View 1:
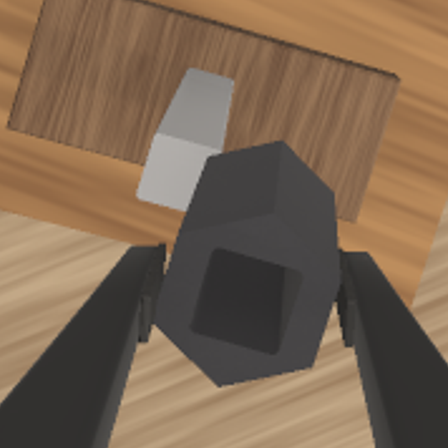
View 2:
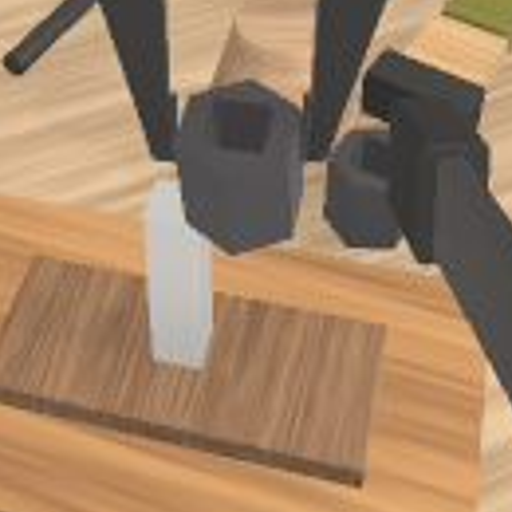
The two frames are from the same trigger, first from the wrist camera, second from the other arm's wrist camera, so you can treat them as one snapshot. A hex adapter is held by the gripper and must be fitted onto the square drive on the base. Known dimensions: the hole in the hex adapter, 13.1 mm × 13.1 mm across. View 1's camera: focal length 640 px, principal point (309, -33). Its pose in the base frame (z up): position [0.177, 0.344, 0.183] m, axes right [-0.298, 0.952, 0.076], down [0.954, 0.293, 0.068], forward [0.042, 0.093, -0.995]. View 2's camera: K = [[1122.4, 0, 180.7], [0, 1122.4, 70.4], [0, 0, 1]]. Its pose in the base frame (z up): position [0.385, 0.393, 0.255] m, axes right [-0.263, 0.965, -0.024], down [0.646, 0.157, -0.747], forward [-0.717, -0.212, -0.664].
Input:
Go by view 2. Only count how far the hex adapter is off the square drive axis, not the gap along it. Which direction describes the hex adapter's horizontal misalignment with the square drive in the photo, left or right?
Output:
Right

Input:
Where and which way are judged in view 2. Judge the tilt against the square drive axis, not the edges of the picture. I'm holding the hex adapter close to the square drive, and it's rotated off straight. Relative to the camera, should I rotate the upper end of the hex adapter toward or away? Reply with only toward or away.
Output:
away

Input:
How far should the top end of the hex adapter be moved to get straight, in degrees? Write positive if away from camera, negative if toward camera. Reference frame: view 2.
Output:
+3°

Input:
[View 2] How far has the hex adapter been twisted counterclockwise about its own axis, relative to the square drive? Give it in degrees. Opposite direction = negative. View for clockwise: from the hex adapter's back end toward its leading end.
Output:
0

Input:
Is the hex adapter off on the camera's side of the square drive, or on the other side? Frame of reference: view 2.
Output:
the camera's side

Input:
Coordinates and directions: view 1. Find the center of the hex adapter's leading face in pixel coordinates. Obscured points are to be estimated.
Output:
(260, 208)

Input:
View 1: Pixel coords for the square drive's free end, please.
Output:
(179, 174)

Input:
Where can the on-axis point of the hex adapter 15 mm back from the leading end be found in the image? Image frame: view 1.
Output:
(253, 256)

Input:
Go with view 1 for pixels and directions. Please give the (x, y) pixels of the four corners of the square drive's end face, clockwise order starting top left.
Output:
(155, 132), (222, 150), (202, 216), (135, 198)

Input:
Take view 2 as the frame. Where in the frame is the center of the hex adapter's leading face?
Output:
(245, 206)

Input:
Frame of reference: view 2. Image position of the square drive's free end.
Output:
(176, 203)

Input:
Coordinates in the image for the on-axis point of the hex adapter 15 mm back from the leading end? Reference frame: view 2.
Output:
(240, 161)

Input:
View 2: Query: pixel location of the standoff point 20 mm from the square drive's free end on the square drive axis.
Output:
(174, 139)

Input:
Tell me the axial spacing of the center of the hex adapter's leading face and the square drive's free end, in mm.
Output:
3.7

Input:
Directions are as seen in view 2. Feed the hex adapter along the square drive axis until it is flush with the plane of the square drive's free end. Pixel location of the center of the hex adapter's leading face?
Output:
(245, 218)

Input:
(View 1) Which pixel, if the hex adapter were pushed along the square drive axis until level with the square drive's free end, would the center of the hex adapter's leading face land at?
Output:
(260, 199)

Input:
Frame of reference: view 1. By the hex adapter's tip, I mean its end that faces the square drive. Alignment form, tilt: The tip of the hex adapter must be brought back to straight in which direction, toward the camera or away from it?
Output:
The tip must be brought back 3° away from the camera.
